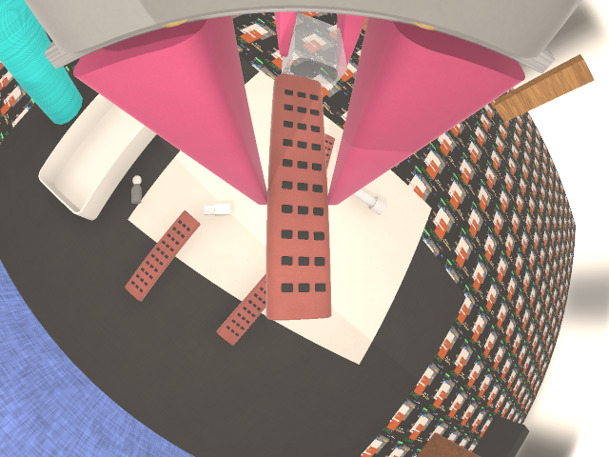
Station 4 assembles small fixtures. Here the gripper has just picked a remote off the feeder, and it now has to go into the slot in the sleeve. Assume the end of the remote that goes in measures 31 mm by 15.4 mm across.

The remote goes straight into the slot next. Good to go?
Not yet. Turn the remote 6° clockwise, as seen from its rear end. Shift the remote 11.2 mm to the right and 2.8 mm further from the camera. Then slide it straight in.

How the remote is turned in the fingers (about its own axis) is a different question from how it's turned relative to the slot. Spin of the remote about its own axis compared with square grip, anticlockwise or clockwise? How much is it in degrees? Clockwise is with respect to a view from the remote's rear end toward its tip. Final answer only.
17° clockwise

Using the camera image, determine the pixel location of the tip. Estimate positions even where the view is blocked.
(297, 84)

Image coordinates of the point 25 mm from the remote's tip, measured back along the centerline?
(297, 112)

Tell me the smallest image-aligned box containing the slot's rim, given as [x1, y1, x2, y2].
[289, 57, 337, 84]

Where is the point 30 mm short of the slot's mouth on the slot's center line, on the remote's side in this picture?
(315, 101)

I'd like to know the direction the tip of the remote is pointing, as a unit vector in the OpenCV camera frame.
[-0.01, -0.97, 0.23]

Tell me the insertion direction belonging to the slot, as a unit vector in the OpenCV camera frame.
[0.00, -0.97, 0.26]

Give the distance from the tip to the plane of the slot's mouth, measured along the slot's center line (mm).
16.6

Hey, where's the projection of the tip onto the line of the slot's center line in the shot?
(314, 87)

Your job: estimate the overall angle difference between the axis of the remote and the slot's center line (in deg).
1
